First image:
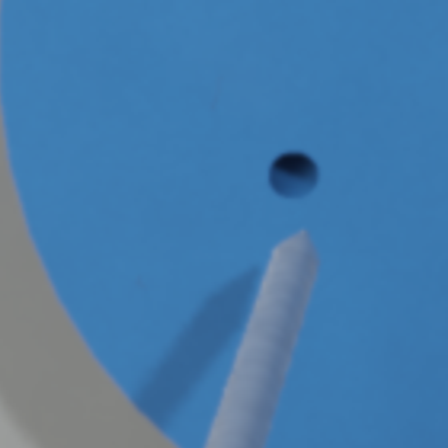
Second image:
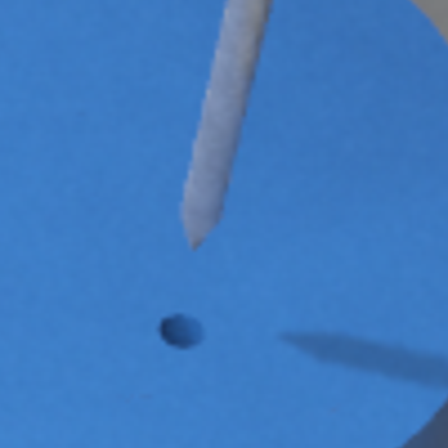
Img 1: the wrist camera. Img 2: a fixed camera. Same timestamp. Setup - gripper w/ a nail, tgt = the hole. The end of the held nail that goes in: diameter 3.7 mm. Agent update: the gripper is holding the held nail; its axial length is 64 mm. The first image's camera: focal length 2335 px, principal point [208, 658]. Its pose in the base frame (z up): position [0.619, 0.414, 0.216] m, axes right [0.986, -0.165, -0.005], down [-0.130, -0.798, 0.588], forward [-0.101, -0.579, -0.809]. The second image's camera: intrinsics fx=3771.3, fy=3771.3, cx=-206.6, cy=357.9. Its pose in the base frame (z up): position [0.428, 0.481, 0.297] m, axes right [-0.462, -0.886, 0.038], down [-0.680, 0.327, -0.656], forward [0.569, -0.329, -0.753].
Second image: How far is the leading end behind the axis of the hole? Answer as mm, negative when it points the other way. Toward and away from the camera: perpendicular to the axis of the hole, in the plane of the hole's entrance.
+1
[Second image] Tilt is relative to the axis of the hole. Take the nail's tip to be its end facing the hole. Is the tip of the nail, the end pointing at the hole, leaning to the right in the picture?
No
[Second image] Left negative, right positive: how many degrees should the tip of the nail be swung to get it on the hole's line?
1.8°
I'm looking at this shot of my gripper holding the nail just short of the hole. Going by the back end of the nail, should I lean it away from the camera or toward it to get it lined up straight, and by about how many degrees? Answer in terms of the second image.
Away from the camera, 9.2°
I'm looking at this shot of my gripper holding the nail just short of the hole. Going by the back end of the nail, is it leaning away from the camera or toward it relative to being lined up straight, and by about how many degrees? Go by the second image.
Toward the camera, 9.2°
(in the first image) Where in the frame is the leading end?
[304, 233]
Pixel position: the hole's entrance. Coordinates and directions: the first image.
[293, 175]
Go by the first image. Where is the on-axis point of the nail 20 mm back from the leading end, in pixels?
[269, 341]
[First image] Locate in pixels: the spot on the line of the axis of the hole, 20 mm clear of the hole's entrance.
[300, 286]
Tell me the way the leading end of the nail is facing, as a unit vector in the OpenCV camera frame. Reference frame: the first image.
[0.16, -0.54, 0.83]
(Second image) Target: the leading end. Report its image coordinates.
[193, 247]
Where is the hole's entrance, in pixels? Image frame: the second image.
[181, 331]
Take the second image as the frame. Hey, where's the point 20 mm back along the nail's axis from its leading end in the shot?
[222, 120]
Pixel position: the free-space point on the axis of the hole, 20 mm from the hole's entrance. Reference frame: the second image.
[207, 182]
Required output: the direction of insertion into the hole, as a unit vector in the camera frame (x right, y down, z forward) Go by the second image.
[-0.04, 0.66, 0.75]
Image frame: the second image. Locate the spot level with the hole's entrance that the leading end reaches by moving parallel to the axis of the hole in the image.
[179, 326]
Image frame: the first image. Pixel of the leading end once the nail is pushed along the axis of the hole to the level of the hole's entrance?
[301, 175]
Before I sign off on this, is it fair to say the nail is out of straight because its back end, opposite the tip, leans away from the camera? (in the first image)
No
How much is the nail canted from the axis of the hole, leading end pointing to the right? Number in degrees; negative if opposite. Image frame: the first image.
+8.7
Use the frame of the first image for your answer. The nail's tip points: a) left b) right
b
